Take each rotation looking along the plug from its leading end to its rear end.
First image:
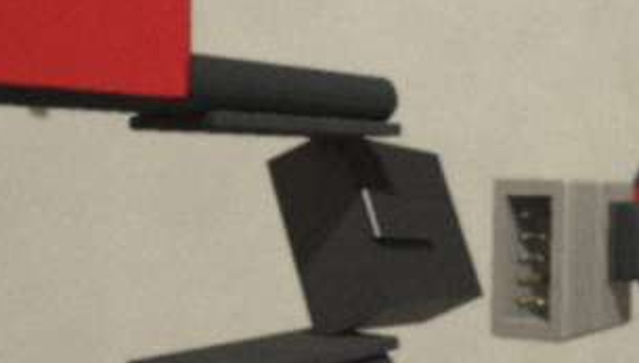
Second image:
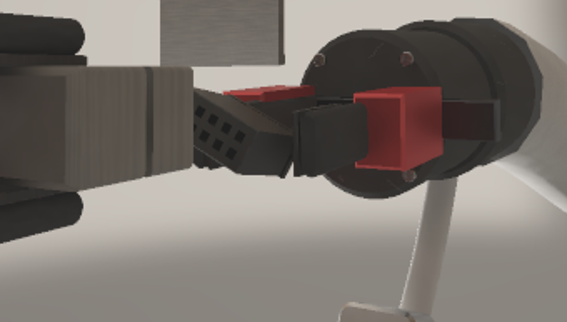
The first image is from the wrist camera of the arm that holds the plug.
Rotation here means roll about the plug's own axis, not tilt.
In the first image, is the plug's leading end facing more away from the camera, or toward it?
Away
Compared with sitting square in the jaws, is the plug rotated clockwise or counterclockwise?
Clockwise
